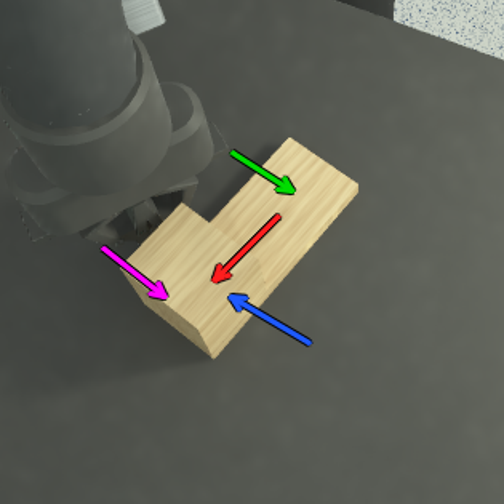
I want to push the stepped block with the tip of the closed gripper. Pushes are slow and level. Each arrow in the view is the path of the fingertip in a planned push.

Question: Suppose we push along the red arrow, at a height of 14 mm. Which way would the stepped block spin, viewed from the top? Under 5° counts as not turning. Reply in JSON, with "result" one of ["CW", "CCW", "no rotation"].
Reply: {"result": "no rotation"}
